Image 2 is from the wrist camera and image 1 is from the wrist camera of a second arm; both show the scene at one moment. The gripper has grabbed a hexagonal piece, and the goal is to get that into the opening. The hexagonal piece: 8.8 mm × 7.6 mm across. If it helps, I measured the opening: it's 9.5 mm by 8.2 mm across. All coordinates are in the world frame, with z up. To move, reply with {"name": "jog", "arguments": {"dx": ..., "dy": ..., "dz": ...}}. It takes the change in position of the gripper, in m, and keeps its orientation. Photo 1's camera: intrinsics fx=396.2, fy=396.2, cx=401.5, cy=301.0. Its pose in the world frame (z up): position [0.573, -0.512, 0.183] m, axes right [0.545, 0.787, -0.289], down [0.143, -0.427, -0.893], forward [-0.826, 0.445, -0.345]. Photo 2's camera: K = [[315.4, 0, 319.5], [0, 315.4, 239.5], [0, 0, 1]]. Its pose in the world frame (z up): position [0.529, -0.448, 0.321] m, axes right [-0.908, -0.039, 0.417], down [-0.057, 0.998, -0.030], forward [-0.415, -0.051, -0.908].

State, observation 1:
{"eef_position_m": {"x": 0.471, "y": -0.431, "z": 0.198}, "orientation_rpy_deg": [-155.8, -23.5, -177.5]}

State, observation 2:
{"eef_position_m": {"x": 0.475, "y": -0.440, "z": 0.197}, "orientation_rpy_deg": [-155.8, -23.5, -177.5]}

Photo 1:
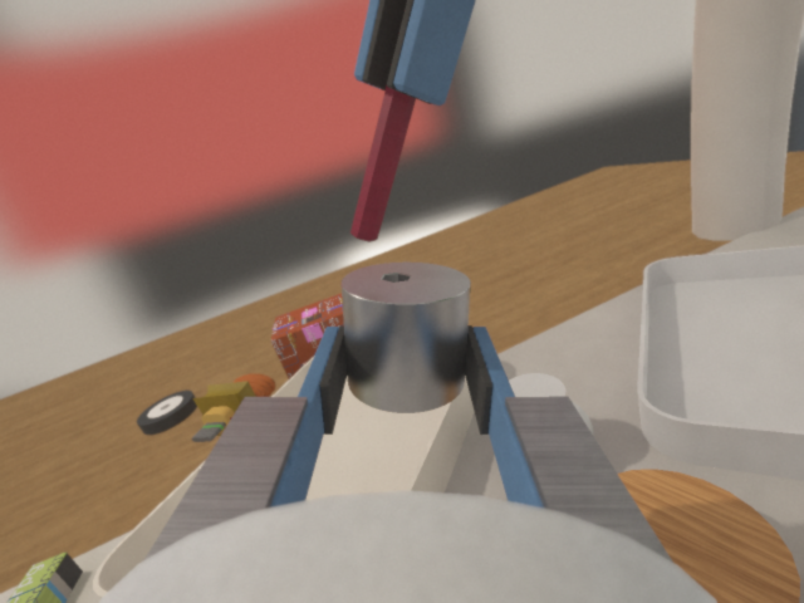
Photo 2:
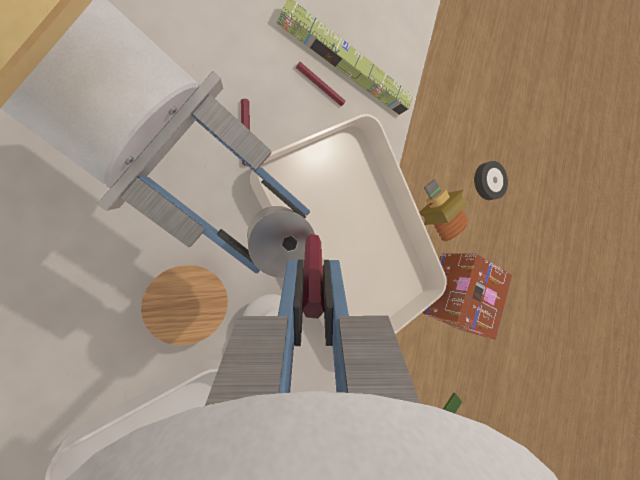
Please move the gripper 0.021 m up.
{"name": "jog", "arguments": {"dx": 0.000, "dy": 0.000, "dz": 0.021}}
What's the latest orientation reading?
[-155.8, -23.5, -177.5]
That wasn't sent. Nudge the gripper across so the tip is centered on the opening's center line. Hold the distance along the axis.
{"name": "jog", "arguments": {"dx": 0.011, "dy": 0.005, "dz": -0.003}}
